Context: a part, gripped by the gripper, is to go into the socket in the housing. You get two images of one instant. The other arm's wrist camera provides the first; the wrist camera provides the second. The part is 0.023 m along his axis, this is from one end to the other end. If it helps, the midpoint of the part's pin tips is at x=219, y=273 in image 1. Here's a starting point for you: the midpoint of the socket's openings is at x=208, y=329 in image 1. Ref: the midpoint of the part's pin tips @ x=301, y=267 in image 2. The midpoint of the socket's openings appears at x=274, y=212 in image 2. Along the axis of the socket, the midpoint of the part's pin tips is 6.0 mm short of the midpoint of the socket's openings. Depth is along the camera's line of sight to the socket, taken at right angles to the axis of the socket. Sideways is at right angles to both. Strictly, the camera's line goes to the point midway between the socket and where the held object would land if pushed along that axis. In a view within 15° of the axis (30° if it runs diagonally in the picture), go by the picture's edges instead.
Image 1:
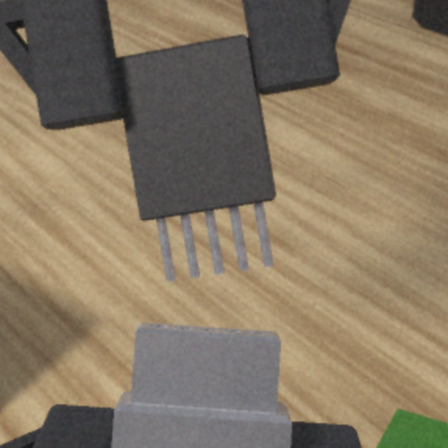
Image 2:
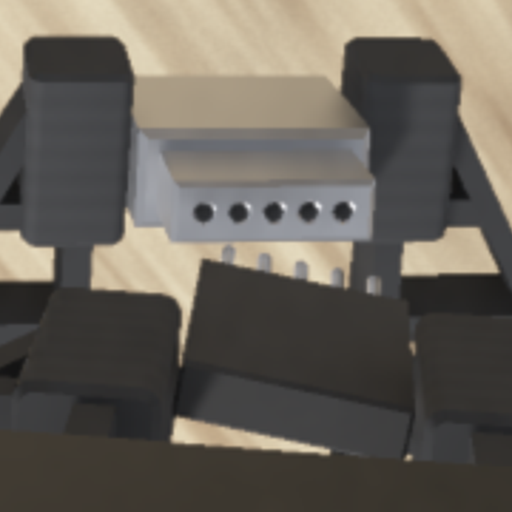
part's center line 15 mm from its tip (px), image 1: x=195, y=127
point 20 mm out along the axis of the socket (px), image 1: x=221, y=136
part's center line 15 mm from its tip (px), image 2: x=296, y=355
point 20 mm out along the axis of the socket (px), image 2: x=338, y=319
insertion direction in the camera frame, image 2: [-0.17, -0.12, 0.98]
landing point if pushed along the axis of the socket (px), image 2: x=283, y=237
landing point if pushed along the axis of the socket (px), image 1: x=215, y=332

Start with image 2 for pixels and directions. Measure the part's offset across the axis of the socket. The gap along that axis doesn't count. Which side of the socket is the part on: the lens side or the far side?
the far side

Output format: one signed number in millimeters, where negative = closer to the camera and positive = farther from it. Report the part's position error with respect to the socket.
1.9

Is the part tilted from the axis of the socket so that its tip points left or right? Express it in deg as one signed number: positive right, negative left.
11

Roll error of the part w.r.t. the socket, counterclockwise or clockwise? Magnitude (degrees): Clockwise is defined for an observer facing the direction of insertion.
8 deg clockwise

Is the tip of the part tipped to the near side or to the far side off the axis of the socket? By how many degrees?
7 deg to the far side

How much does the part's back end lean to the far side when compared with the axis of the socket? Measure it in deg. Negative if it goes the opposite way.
-7

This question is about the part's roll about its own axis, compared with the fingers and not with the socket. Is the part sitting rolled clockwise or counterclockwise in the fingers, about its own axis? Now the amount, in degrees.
8 deg clockwise
